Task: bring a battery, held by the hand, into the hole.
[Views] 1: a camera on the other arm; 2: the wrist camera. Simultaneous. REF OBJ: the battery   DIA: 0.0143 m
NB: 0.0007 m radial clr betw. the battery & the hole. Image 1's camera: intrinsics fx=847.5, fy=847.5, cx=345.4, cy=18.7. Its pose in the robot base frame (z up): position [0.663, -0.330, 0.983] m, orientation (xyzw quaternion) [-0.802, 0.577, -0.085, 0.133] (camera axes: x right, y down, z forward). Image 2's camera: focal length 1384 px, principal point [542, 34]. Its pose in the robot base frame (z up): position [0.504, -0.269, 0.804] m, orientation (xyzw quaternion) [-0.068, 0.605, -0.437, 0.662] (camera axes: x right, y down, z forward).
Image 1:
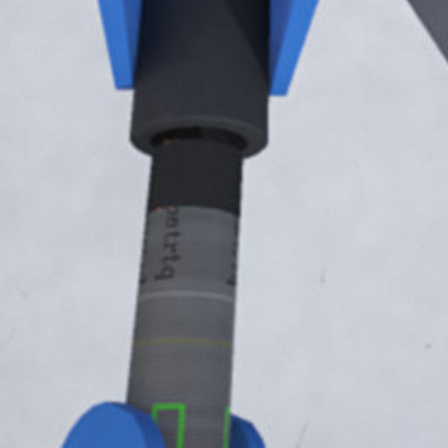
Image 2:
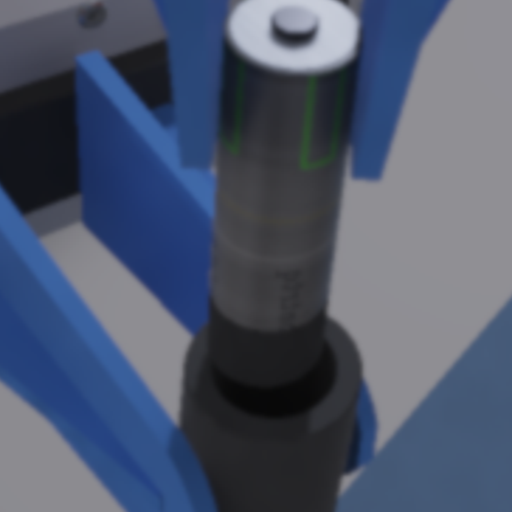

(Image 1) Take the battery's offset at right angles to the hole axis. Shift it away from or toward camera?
Away
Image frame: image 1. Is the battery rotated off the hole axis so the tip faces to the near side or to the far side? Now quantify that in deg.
Far side, 1 degree
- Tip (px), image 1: [198, 153]
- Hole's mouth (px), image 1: [199, 143]
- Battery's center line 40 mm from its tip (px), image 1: [176, 436]
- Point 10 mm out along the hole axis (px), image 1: [196, 204]
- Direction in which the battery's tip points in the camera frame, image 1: [-0.01, -0.87, 0.49]
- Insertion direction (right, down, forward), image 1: [-0.03, -0.88, 0.47]
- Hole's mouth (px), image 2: [274, 366]
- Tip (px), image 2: [265, 341]
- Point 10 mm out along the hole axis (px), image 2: [282, 313]
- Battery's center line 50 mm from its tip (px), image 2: [294, 28]
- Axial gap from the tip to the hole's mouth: 3 mm
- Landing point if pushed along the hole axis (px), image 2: [263, 354]
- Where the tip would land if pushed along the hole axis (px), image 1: [199, 138]
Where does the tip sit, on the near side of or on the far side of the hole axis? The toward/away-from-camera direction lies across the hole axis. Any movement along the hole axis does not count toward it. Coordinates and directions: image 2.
Far side
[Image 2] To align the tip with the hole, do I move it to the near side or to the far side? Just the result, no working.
Near side
